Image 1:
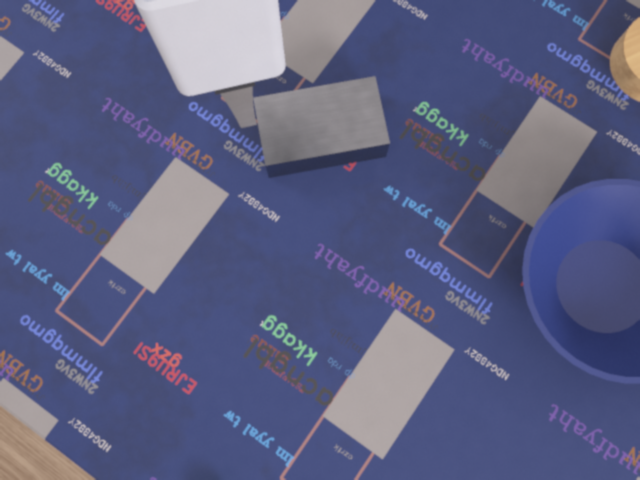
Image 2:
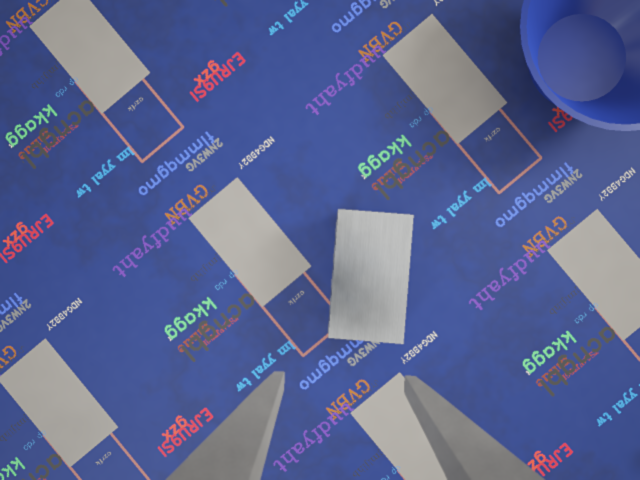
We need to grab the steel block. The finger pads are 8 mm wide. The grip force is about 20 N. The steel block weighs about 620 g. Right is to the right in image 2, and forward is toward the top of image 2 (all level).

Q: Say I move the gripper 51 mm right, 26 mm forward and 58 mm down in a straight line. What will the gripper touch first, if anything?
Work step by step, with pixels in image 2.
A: Path of the gripper's tip: (344, 381) to (422, 298)
Height above the table: 72 mm to 14 mm
After 67 mm, a finger hits the steel block at (366, 314).
Answer: The steel block
